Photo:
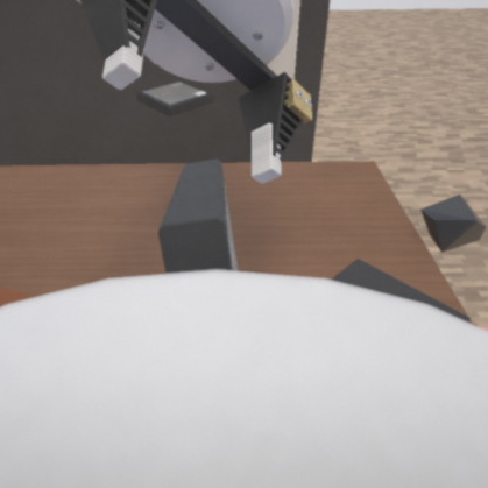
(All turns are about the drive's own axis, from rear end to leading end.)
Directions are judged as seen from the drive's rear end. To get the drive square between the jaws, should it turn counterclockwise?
no

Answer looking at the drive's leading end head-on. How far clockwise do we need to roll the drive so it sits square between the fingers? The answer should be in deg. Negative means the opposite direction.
-9

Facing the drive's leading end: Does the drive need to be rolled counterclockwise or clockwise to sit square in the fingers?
counterclockwise
